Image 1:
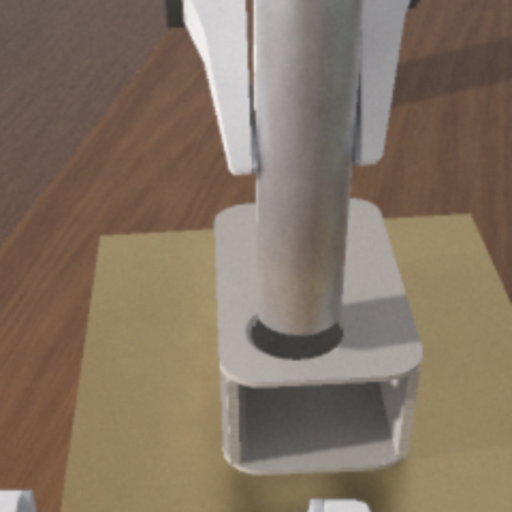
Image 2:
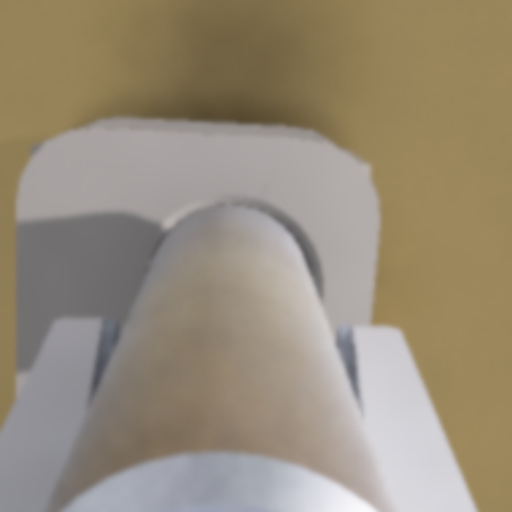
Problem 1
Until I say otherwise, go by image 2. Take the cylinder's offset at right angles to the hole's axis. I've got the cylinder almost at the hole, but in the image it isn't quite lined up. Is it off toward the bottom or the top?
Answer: top
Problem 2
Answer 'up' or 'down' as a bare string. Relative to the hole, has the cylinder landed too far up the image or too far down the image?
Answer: up
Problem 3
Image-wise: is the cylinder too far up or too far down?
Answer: Too far up
